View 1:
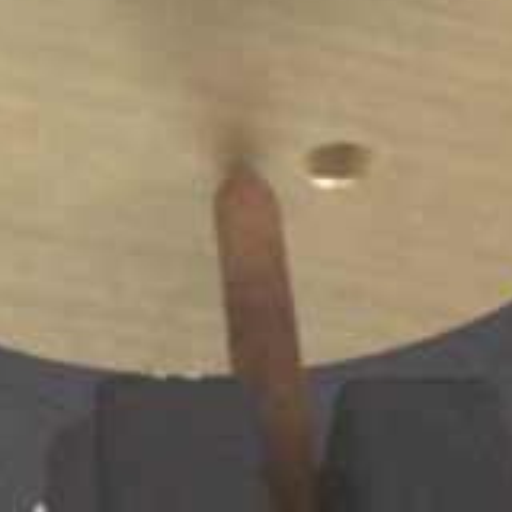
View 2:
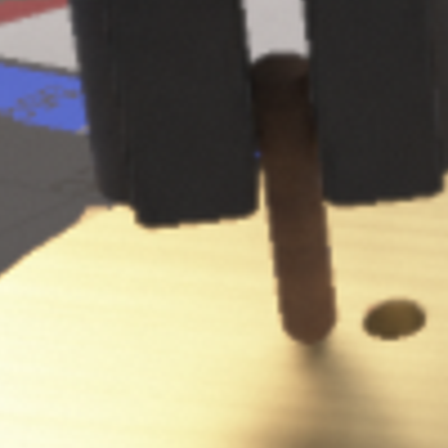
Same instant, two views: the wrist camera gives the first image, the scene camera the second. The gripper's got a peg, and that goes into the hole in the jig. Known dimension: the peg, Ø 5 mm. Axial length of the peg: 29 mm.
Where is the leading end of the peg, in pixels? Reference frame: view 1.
[242, 176]

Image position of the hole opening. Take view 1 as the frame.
[338, 164]

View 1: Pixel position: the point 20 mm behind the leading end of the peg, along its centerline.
[279, 467]

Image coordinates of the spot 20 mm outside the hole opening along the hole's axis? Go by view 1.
[394, 456]

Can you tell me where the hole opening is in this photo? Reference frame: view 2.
[394, 318]

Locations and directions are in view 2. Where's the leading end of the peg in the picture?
[311, 337]

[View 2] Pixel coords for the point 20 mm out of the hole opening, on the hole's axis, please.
[375, 134]

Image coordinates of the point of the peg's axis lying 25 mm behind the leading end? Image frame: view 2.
[283, 102]

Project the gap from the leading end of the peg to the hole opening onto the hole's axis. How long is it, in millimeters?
0.2 mm

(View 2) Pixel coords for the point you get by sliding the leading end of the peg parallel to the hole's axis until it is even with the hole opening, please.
[311, 338]

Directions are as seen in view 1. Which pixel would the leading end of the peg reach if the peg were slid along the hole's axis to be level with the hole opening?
[241, 174]

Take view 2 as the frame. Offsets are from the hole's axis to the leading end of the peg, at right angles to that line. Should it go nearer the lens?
No

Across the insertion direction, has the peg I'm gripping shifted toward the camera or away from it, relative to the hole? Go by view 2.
It has shifted toward the camera.

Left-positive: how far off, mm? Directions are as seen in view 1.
7.4 mm

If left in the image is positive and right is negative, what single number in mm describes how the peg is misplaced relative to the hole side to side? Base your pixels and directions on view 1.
+7.4 mm
